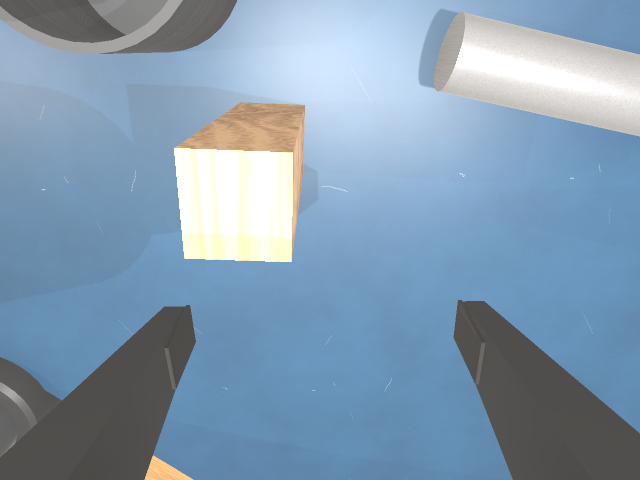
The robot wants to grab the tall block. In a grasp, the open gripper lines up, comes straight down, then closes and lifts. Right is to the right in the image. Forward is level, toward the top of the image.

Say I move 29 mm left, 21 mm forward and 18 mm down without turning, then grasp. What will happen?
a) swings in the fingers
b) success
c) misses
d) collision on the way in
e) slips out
c
